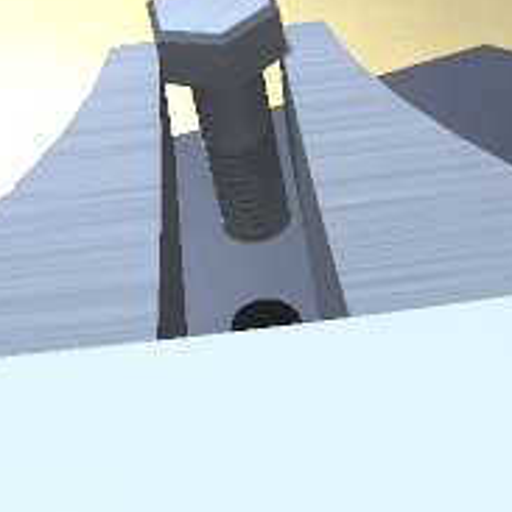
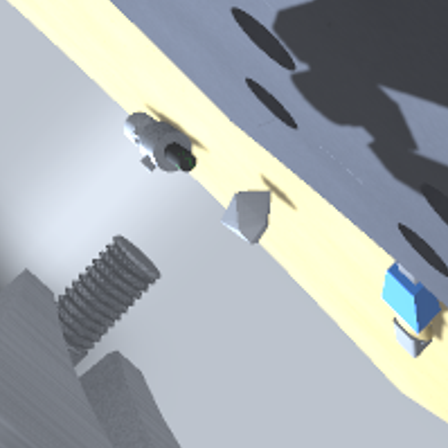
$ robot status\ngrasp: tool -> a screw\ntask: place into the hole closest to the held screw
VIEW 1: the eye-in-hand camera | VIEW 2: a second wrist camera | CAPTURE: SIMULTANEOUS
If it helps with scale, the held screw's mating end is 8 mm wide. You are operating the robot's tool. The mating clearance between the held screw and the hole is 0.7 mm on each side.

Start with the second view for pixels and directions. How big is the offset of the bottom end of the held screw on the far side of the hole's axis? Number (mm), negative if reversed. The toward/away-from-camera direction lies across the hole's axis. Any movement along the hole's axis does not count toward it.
-4.0
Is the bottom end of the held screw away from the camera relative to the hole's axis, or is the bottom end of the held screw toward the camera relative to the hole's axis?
toward
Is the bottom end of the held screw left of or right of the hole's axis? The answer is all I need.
right
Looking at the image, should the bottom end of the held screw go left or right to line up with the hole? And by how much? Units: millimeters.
left, 1.6 mm
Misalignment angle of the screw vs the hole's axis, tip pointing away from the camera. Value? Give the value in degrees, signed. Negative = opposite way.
-8
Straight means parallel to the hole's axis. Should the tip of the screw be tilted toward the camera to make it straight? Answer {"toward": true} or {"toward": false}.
{"toward": false}
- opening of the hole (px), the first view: (266, 327)
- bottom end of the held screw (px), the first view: (257, 221)
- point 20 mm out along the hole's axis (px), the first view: (255, 228)
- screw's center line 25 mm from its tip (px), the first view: (219, 42)
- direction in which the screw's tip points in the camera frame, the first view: [0.18, 0.77, 0.61]
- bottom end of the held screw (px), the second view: (139, 255)
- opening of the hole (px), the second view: (271, 103)
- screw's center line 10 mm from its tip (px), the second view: (85, 311)
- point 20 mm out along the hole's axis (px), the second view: (163, 212)
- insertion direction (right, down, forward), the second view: [0.69, -0.70, -0.18]
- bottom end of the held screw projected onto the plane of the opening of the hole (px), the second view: (284, 108)
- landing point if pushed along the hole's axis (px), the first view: (270, 353)
